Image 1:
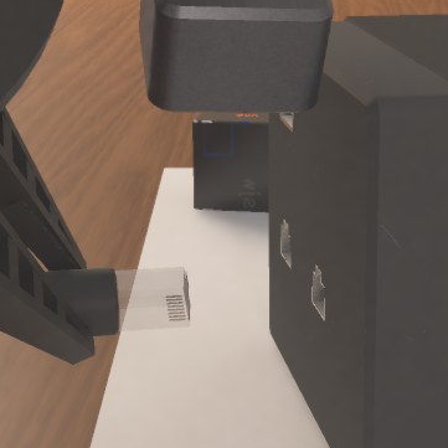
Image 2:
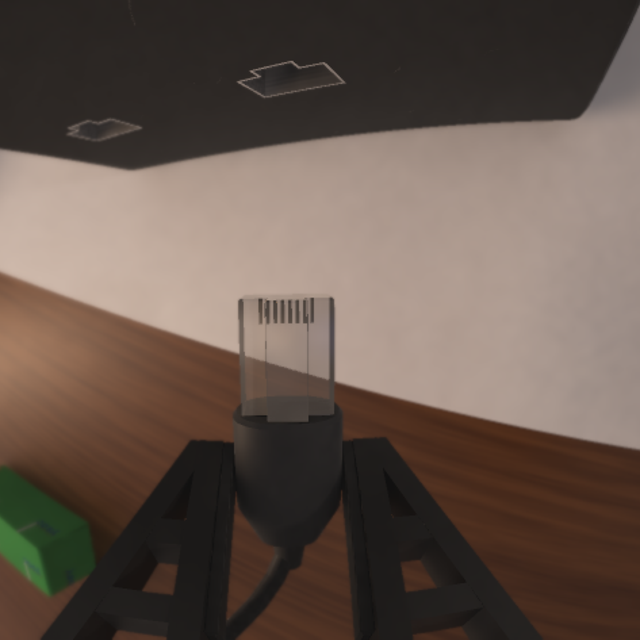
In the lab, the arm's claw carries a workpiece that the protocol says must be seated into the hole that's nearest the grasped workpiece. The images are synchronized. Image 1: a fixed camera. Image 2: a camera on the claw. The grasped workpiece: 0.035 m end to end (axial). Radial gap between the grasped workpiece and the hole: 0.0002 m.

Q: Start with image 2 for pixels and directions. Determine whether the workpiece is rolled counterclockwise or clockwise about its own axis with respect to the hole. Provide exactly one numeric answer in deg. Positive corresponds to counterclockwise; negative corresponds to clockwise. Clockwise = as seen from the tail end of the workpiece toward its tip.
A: -27
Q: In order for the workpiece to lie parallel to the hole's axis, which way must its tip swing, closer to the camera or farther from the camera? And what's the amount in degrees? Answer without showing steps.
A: 0 deg
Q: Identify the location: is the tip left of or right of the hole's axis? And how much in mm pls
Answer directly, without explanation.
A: 1.4 mm left
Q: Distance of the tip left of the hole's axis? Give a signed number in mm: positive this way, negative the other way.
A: 1.4
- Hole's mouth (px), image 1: [318, 294]
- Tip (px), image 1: [186, 296]
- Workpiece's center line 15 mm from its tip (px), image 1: [116, 300]
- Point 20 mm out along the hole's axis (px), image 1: [227, 300]
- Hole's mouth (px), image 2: [291, 81]
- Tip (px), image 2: [286, 296]
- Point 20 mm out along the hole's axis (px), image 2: [295, 228]
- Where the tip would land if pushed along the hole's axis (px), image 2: [281, 79]
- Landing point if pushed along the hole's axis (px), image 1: [317, 288]
